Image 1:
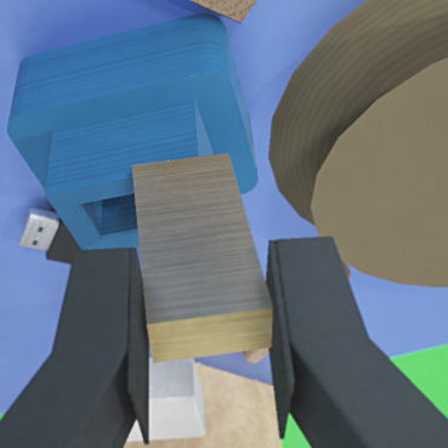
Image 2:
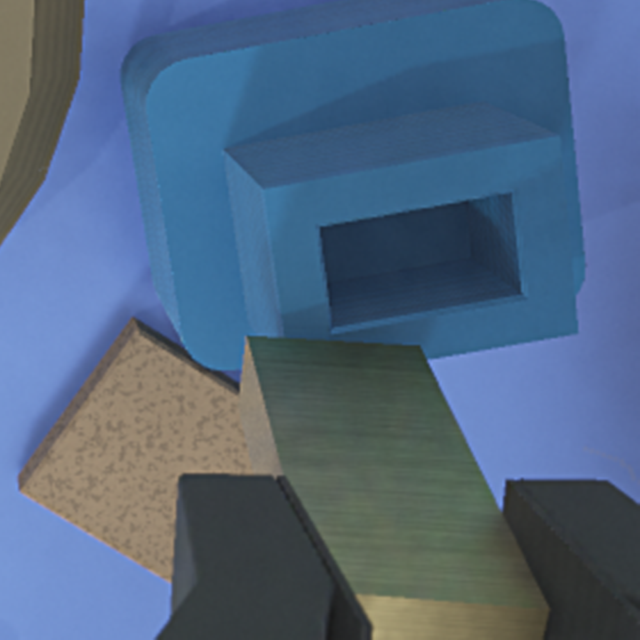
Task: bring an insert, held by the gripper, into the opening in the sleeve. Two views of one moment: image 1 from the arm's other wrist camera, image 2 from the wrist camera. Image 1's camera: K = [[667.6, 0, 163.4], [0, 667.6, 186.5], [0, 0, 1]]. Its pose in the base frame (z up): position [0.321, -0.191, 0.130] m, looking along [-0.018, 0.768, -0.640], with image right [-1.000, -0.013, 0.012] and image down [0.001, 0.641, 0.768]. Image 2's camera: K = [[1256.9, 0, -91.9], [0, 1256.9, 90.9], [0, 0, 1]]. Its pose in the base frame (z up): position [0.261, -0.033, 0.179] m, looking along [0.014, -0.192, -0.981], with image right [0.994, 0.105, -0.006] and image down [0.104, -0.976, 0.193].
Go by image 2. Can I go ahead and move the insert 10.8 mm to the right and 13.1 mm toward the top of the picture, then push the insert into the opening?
No. Tilt the insert's rear end 6° to the right and 11° toward the top of the picture, pivoting on its tip. Twist it 12° anticlockwise, as seen from its rear end. Then make that move, and slide it straight in.
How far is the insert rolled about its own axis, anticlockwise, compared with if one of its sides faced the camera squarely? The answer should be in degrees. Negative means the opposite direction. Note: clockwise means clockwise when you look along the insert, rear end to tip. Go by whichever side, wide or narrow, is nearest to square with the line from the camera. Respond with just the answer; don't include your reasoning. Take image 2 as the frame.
-23
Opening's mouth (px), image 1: (137, 213)
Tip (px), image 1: (182, 178)
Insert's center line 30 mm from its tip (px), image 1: (202, 288)
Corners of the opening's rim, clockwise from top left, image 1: (80, 205), (178, 186), (192, 220), (100, 237)
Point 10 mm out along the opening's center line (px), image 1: (136, 250)
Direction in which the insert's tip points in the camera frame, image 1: [-0.09, -0.63, 0.77]
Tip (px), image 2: (327, 376)
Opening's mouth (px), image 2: (422, 262)
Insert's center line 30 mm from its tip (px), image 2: (392, 561)
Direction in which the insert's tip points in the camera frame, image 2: [0.10, -0.37, 0.92]
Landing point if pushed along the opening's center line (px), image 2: (321, 369)
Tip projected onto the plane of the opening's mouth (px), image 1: (181, 170)
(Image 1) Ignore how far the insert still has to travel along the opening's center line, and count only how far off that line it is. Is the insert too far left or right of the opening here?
right
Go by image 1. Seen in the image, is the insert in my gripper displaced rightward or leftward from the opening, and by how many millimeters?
Rightward, 9.5 mm
